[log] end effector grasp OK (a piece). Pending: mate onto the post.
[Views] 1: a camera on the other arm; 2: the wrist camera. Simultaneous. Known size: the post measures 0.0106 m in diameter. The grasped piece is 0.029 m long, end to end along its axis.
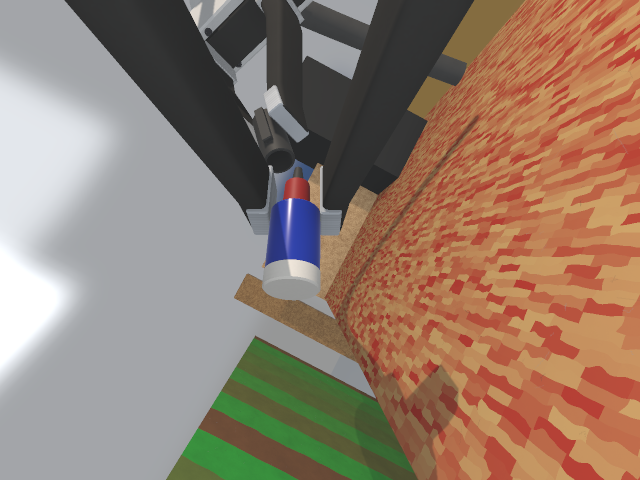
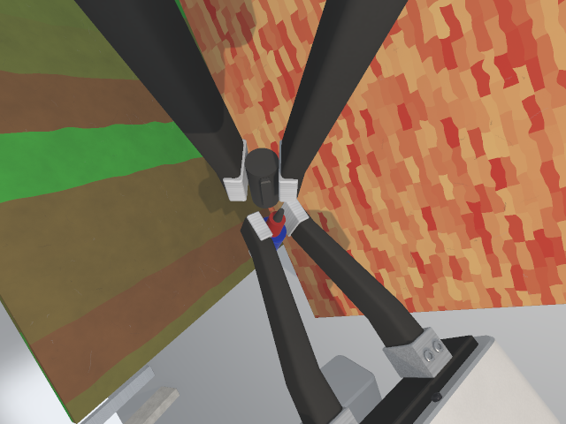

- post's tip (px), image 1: (298, 169)
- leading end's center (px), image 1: (279, 161)
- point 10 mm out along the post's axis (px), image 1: (299, 151)
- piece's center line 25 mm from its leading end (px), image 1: (268, 126)
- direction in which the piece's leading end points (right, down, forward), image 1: [0.28, 0.79, -0.54]
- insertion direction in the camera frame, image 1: [-0.01, 0.85, -0.52]
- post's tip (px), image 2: (281, 210)
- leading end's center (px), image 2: (265, 196)
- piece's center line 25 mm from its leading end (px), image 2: (262, 167)
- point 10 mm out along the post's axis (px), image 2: (286, 200)
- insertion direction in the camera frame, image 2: [-0.26, 0.51, 0.82]
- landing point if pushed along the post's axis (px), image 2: (261, 207)
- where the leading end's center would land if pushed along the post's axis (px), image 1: (277, 179)
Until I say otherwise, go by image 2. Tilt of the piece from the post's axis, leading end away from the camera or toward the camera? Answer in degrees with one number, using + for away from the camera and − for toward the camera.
+11.6
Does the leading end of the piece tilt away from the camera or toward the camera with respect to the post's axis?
away
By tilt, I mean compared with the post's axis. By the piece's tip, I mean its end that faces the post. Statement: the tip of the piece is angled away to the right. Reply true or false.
true
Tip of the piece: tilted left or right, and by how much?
Right by 12.3°
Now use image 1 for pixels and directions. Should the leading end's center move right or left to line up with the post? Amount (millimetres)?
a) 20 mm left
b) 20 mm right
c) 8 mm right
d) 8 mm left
c
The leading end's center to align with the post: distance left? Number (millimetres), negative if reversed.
-8
